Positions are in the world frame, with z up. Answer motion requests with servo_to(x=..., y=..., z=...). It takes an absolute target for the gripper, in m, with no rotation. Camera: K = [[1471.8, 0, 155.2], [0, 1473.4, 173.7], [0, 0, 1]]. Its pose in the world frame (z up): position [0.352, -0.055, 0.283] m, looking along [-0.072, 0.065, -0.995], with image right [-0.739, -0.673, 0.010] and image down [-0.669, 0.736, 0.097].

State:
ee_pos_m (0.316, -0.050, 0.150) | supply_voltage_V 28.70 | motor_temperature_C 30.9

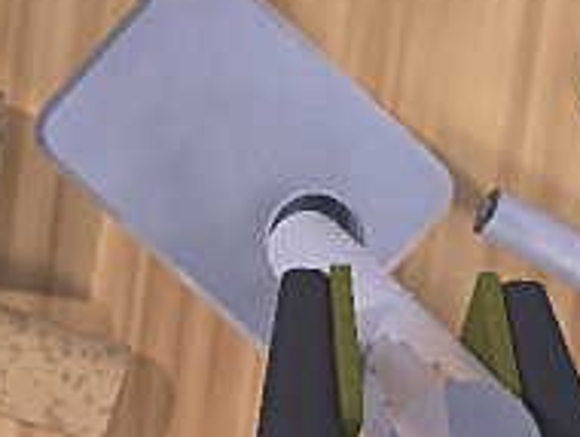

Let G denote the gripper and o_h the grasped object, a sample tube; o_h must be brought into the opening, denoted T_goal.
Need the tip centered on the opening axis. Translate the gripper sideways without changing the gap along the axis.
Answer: servo_to(x=0.312, y=-0.051, z=0.150)

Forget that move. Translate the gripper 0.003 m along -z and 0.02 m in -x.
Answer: servo_to(x=0.296, y=-0.050, z=0.147)
